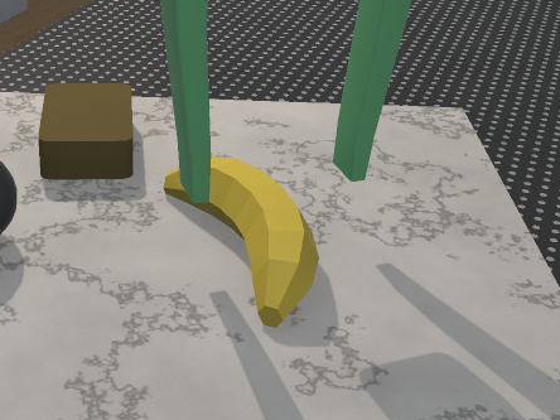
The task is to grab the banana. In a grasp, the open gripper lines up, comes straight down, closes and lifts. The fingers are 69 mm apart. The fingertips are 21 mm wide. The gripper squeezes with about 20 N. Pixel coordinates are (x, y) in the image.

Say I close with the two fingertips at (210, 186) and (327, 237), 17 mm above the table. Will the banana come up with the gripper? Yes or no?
No
